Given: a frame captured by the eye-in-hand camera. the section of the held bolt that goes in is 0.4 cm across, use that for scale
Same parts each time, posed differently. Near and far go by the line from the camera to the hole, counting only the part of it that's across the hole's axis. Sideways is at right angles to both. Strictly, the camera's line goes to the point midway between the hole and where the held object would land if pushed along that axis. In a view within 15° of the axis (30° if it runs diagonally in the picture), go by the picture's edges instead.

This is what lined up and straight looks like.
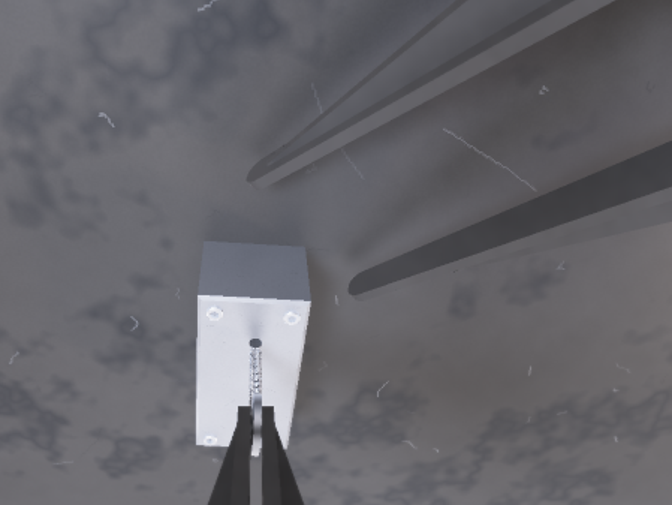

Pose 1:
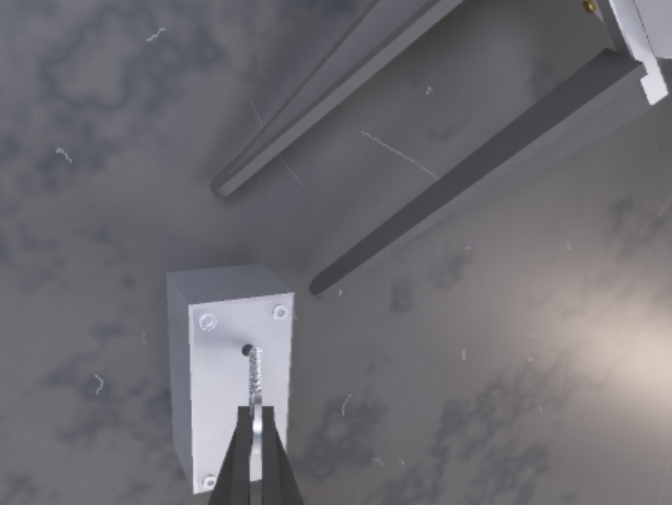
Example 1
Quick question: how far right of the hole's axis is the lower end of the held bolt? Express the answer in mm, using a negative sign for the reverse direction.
1.7
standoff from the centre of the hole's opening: 2.6 mm

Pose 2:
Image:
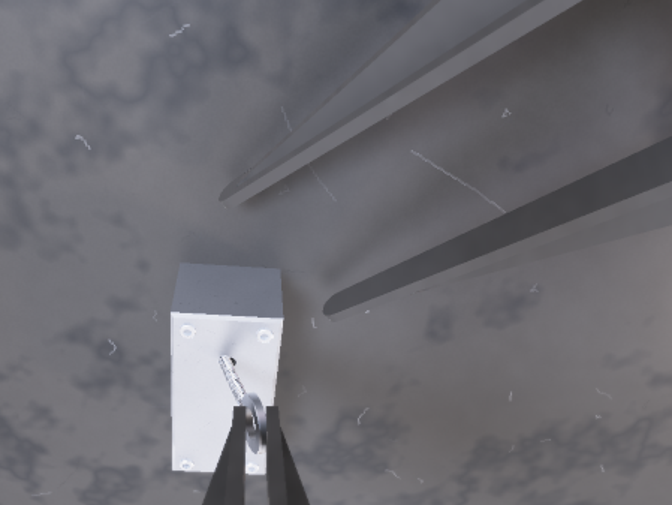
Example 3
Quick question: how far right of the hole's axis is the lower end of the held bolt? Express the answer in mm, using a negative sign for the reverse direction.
-1.9
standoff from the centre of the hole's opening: 1.3 mm

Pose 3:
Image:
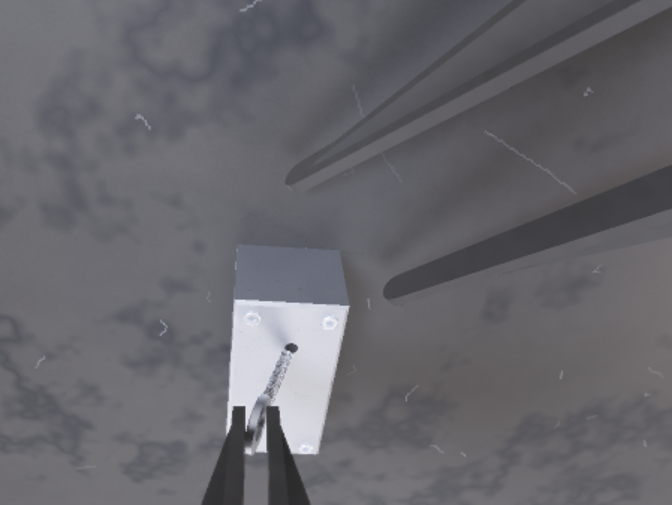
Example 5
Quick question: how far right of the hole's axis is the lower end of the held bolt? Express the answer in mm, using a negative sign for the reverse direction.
-1.5
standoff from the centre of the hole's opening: 2.1 mm
